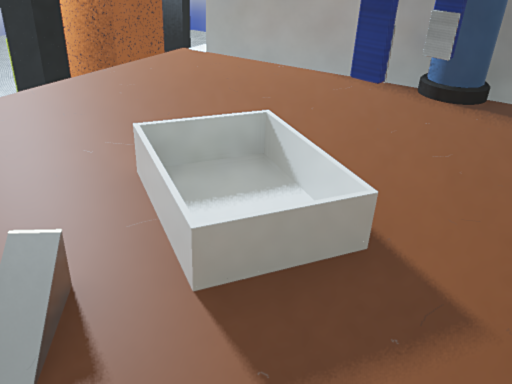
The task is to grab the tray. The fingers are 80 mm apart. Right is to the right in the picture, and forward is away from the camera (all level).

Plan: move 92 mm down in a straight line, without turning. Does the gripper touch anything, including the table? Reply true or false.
true
